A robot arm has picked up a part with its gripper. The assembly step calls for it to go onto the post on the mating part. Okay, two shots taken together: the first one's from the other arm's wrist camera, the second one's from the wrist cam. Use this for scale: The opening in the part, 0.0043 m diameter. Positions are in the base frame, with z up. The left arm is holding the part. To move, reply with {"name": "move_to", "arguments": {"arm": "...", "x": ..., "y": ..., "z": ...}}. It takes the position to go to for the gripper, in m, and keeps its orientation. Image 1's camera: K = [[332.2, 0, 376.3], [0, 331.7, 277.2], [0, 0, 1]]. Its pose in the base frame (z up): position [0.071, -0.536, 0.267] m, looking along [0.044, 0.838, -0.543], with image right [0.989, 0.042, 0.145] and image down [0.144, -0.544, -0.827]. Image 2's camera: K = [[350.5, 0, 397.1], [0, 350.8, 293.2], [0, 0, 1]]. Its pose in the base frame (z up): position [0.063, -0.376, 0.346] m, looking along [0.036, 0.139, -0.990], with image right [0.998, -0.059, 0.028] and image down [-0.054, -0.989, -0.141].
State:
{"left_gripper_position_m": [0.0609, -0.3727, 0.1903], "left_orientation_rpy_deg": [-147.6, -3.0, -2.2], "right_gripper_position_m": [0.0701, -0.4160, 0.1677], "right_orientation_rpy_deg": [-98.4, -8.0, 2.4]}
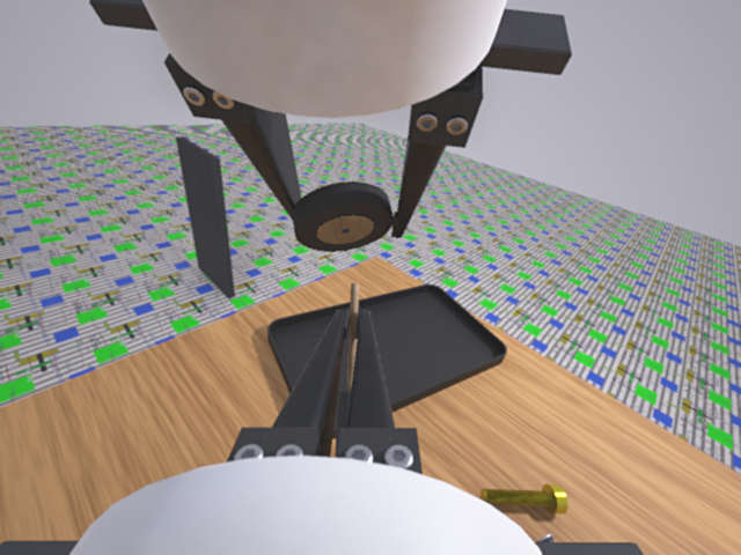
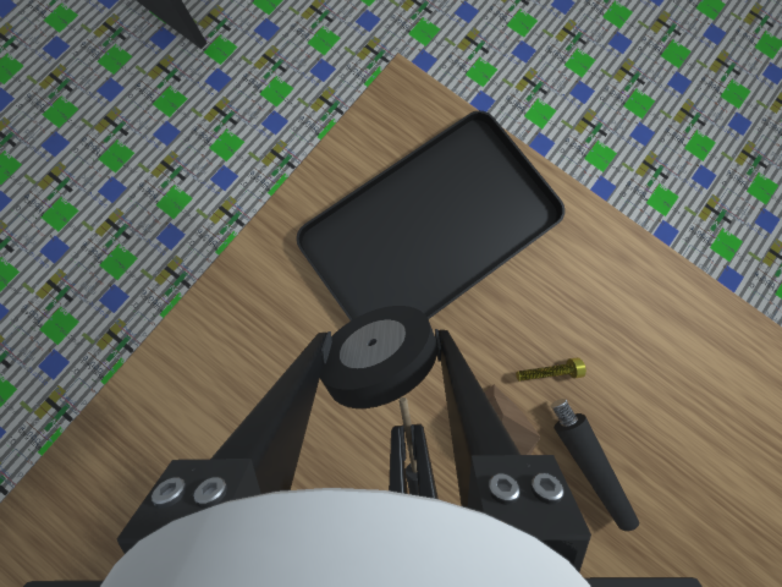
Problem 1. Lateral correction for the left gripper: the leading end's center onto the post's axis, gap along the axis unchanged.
{"name": "move_to", "arguments": {"arm": "left", "x": 0.0664, "y": -0.3696, "z": 0.1869}}
